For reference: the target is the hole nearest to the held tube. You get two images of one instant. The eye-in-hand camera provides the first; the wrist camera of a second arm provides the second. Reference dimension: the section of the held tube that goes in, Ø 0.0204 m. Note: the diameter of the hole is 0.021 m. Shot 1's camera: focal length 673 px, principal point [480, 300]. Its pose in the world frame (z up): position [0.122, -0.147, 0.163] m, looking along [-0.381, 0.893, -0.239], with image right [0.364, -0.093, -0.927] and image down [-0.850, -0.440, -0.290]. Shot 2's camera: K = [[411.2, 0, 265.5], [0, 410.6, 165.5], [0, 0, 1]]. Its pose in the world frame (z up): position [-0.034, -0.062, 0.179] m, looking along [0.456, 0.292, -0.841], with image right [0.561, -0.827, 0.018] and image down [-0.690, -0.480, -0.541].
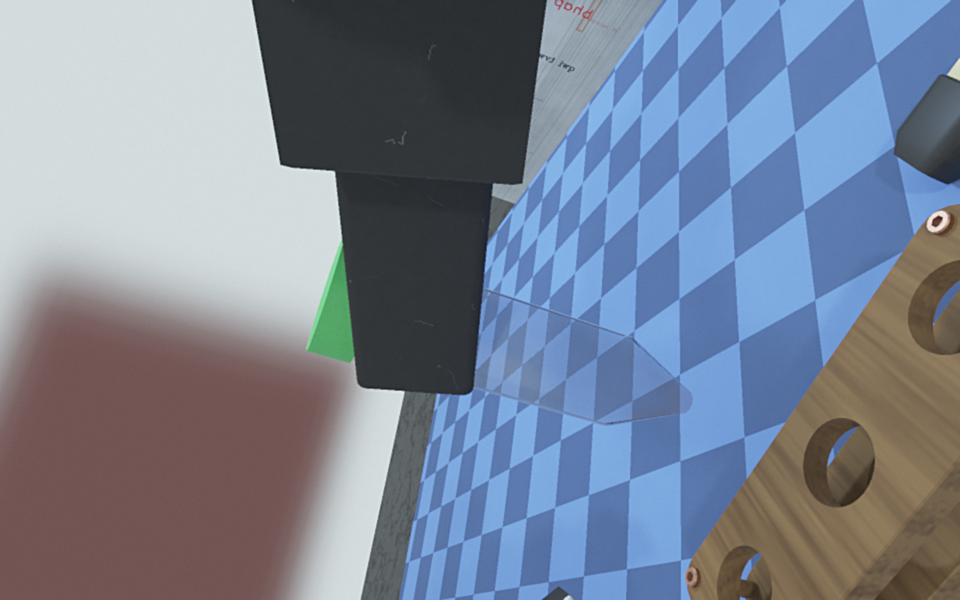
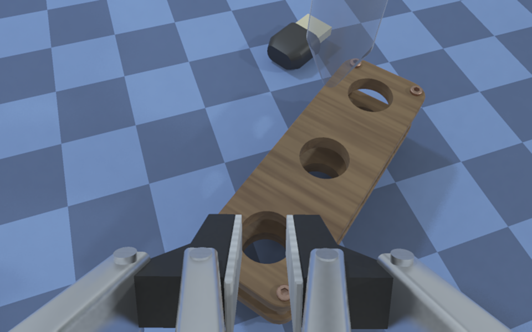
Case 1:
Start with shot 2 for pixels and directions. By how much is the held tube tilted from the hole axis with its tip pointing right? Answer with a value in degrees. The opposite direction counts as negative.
-0.8
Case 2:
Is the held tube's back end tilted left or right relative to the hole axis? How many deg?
0.8° right
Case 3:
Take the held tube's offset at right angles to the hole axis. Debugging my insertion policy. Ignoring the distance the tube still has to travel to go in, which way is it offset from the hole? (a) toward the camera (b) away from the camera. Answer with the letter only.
b
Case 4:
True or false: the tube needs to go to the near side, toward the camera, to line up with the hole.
True
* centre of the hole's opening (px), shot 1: [836, 461]
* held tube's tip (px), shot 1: [685, 402]
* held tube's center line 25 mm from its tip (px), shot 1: [588, 371]
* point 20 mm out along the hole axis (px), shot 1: [766, 441]
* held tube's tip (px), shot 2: [330, 82]
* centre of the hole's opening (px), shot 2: [324, 157]
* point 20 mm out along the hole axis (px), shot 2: [331, 127]
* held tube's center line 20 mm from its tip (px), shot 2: [341, 34]
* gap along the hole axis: 40 mm
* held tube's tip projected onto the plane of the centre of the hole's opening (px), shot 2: [315, 149]
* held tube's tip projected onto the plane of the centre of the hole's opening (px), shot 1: [828, 444]
